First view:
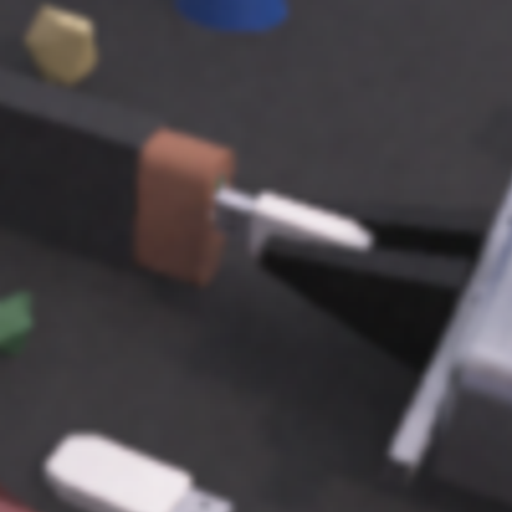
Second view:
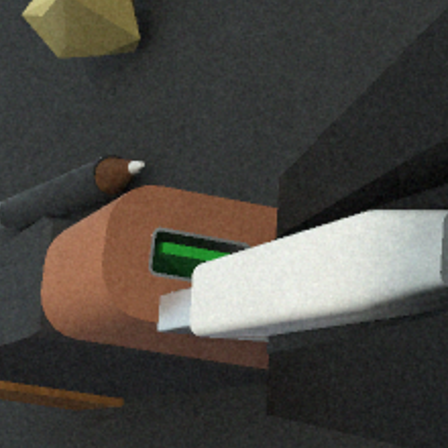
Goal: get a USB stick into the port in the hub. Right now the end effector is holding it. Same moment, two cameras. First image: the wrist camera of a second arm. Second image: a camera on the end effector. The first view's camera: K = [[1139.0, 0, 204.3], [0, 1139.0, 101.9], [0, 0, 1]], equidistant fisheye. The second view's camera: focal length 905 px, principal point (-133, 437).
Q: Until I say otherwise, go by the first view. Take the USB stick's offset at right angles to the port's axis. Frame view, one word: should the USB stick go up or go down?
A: up

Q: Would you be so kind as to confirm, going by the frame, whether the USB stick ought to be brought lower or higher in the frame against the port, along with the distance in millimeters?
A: Higher, 4 mm

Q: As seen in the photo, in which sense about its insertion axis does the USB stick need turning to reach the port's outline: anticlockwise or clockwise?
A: clockwise

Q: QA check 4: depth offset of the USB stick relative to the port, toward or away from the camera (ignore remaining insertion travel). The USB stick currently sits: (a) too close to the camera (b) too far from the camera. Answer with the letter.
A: a

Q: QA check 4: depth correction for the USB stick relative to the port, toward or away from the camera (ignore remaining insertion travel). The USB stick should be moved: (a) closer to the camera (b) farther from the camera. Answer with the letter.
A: b

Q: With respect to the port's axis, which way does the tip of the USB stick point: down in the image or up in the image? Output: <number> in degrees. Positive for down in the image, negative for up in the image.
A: -1

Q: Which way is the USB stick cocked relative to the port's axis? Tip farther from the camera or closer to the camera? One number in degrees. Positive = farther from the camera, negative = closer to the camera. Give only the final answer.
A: +1
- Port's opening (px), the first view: (219, 194)
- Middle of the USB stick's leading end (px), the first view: (217, 210)
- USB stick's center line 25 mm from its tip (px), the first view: (299, 238)
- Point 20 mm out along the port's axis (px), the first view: (284, 215)
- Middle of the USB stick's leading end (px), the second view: (203, 317)
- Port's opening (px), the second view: (200, 259)
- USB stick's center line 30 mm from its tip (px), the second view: (378, 281)
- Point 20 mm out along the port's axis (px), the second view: (301, 221)
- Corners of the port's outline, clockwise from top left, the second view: (156, 230), (249, 247), (244, 287), (151, 271)
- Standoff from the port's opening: 3 mm
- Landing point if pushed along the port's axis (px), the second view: (191, 320)
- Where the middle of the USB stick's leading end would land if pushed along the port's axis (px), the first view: (208, 207)
